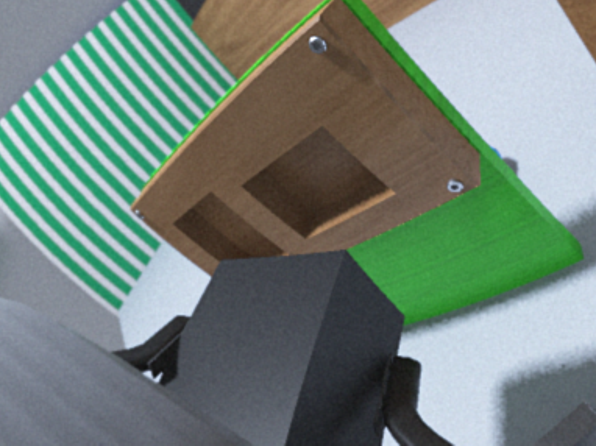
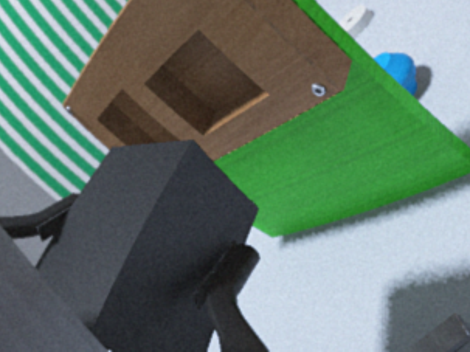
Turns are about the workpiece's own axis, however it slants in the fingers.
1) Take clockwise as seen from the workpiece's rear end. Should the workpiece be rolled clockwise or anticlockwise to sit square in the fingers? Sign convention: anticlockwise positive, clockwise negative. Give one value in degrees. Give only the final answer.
-23

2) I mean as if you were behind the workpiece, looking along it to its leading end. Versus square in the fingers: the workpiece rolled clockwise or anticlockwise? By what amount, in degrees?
23 degrees anticlockwise

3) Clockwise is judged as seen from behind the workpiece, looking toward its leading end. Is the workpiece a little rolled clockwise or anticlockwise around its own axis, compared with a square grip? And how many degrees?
23 degrees anticlockwise
